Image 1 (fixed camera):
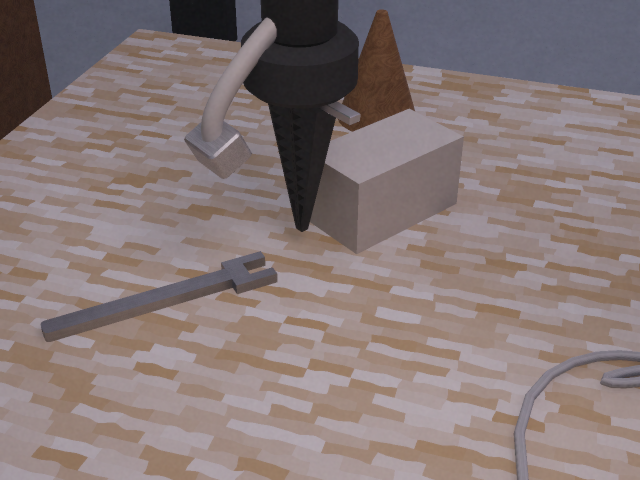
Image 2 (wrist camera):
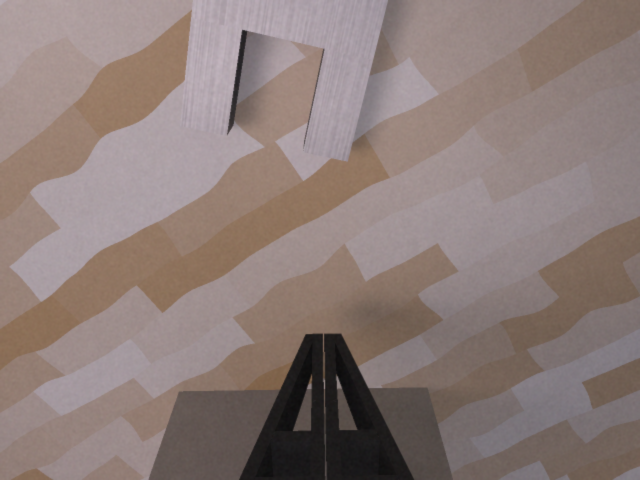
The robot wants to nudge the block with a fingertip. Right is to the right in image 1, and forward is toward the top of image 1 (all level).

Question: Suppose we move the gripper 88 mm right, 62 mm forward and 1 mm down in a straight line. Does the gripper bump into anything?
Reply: Yes
